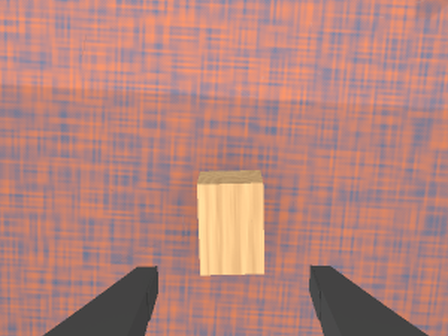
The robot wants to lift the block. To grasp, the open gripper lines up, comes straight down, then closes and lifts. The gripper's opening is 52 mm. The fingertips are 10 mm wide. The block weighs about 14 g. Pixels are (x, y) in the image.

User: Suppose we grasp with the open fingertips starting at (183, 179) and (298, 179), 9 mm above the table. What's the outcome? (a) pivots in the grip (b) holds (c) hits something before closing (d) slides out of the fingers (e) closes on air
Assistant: b
